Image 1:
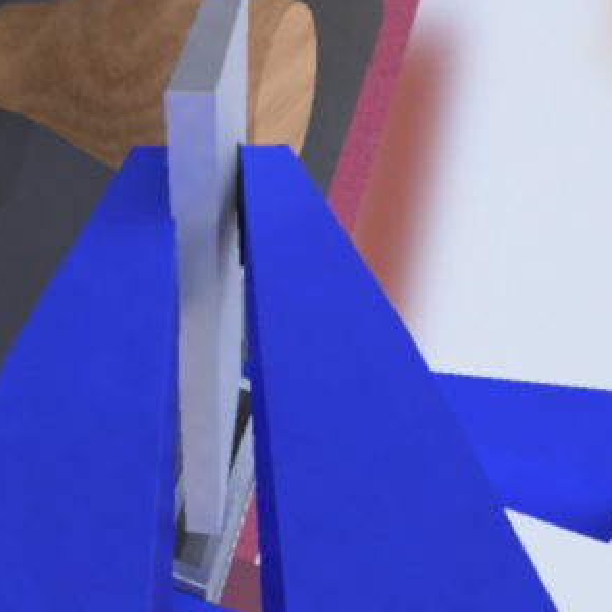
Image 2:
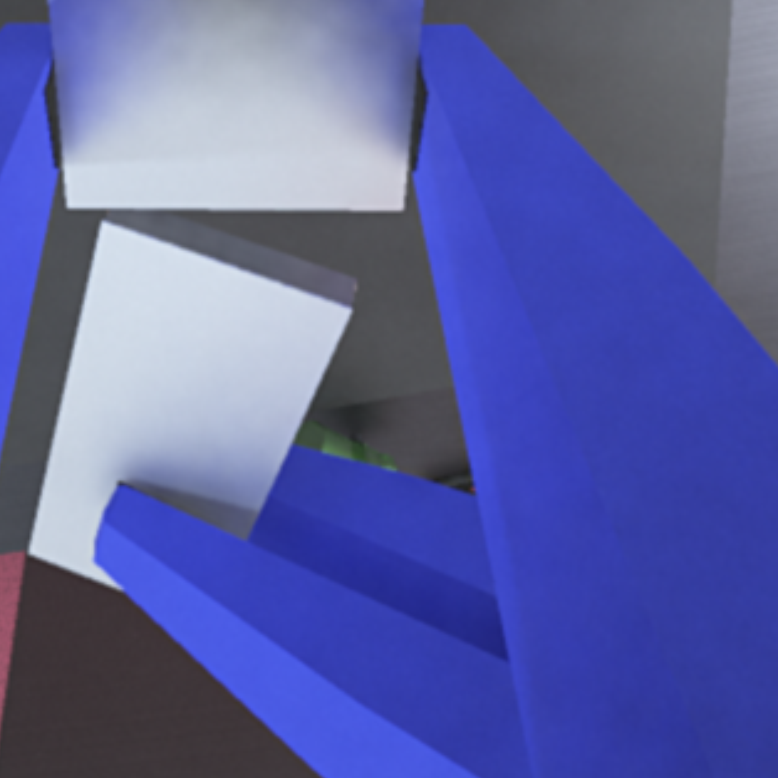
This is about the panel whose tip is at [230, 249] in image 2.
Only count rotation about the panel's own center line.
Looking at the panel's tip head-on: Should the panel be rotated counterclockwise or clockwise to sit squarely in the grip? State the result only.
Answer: Clockwise

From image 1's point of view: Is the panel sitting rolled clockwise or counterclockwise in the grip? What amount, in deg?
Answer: Clockwise, 8°

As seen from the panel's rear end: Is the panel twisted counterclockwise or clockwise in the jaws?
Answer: Clockwise

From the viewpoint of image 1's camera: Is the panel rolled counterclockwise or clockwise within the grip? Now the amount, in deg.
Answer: Clockwise, 8°
